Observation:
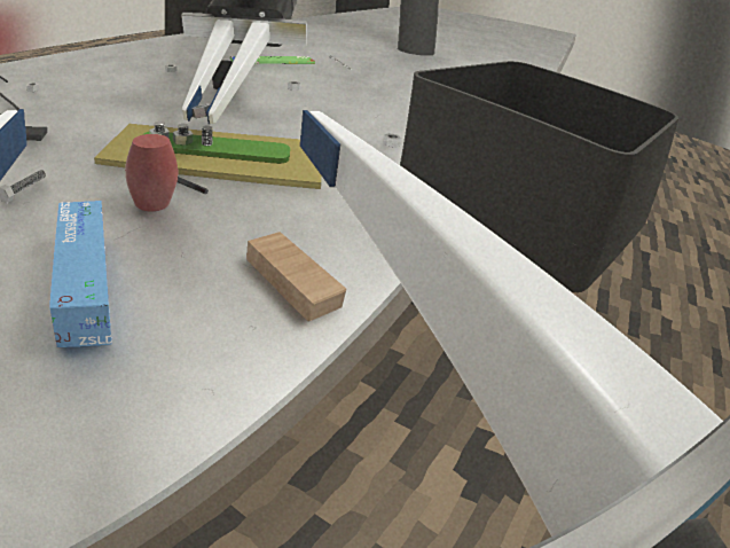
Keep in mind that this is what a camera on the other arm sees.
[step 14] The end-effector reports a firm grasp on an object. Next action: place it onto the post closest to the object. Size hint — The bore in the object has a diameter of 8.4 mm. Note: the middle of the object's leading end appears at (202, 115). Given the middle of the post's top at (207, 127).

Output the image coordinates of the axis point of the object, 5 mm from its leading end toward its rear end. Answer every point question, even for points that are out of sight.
(201, 108)
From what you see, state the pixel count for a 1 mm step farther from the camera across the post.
0.5
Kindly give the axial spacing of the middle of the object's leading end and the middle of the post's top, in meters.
0.0087
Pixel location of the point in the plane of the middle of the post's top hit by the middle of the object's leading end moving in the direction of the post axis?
(202, 127)
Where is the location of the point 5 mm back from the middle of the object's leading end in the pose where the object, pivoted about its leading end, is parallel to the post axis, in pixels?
(203, 109)
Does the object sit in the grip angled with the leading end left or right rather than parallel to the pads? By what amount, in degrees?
Unclear from this view: somewhere between 6° left and 23° right. I'd look again from closer, or from another side.
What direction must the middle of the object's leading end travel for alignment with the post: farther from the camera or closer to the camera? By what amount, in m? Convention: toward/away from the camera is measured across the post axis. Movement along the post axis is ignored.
Hard to tell from this view: somewhere between 0.0040 m closer and 0.0060 m farther. I'd look again from closer, or from another side.
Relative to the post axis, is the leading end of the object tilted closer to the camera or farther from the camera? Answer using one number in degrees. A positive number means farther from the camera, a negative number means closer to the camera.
-9
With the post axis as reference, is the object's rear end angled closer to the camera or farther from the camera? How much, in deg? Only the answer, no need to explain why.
9° farther
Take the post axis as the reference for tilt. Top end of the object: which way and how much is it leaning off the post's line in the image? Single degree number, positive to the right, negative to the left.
-14°
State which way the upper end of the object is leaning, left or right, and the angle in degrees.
Left, 14 degrees
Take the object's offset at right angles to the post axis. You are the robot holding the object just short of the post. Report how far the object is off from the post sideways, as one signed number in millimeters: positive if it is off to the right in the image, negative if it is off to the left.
-3.3 mm
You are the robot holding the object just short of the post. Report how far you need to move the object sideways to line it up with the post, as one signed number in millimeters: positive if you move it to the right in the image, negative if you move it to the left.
+3.3 mm
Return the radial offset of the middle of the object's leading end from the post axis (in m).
0.0034
